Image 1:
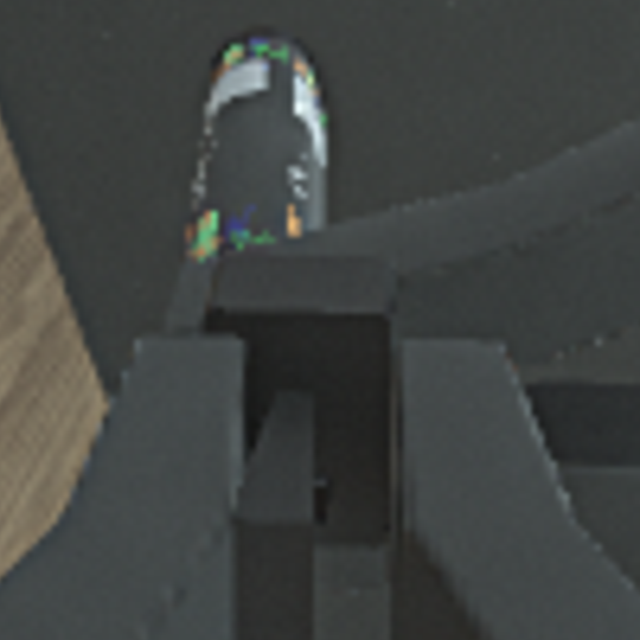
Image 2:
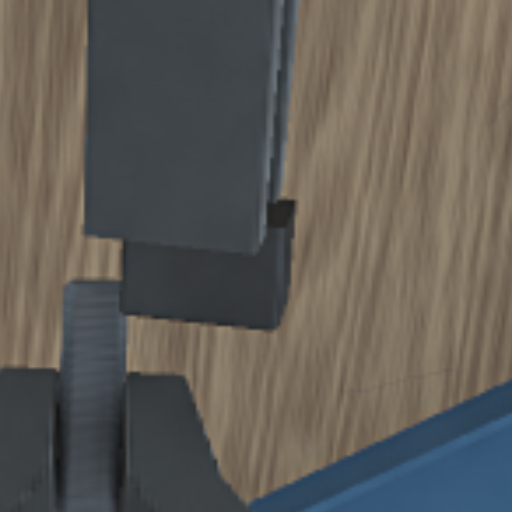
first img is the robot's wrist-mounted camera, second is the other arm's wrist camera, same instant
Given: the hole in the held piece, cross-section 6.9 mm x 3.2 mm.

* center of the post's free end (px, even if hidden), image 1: (233, 533)
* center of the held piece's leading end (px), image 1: (305, 366)
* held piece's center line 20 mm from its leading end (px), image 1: (284, 507)
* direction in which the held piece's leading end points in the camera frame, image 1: [0.12, -0.27, 0.96]
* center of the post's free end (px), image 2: (96, 281)
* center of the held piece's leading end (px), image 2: (205, 306)
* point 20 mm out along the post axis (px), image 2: (104, 82)
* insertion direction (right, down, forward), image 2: [-0.01, 0.95, 0.32]
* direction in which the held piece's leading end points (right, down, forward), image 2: [-0.01, 0.96, 0.27]
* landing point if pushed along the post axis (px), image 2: (205, 311)
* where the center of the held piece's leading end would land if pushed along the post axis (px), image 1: (305, 363)
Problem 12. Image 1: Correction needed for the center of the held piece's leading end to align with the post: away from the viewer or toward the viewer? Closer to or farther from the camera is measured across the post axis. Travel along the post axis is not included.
away
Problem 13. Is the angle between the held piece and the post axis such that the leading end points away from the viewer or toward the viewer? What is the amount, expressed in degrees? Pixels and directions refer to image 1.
1° toward
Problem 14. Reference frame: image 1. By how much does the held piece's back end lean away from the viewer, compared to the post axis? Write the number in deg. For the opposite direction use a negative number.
+1
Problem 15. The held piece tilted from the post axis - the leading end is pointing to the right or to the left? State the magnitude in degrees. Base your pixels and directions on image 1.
3° right
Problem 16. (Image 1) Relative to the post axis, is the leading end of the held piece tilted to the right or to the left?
right
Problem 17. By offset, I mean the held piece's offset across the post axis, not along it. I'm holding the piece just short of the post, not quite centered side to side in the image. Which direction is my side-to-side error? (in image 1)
Rightward.
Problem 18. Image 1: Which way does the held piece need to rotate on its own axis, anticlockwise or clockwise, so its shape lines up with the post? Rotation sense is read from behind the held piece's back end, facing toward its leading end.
anticlockwise
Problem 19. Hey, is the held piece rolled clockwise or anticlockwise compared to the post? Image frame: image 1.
clockwise
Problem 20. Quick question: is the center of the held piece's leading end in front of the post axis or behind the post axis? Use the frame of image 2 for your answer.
in front
